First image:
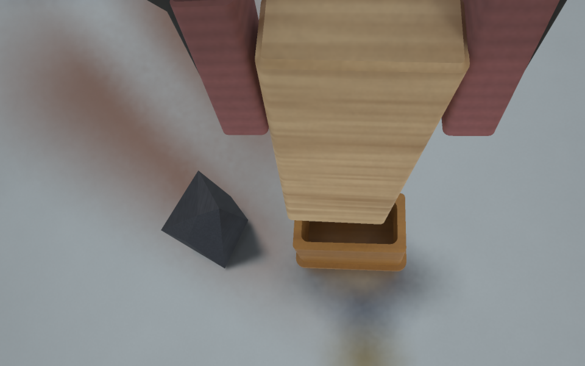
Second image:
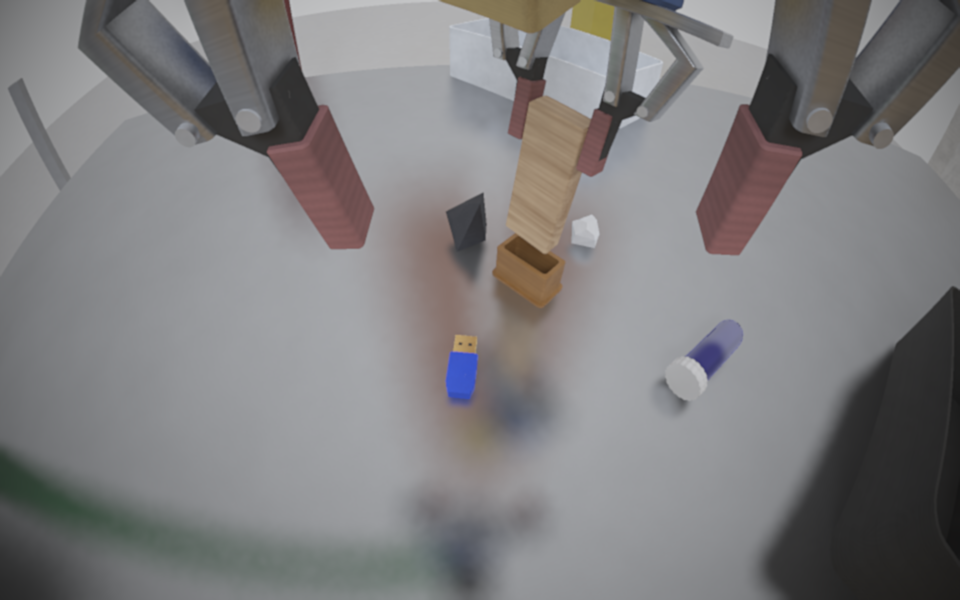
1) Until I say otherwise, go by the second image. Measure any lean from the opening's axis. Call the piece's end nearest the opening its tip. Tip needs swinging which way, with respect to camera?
Toward the camera.

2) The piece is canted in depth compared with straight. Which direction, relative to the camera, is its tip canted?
Away from the camera

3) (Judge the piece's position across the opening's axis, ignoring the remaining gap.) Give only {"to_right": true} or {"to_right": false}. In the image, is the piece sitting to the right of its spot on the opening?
{"to_right": false}

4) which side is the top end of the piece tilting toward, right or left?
right

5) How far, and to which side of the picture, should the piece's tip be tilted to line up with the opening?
5° to the right

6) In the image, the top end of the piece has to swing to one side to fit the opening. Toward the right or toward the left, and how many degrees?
Toward the left, 5°

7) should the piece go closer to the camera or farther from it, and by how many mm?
closer to the camera, 4 mm

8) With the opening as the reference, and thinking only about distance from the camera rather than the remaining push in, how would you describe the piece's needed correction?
Closer to the camera

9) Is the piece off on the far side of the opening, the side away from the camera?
Yes
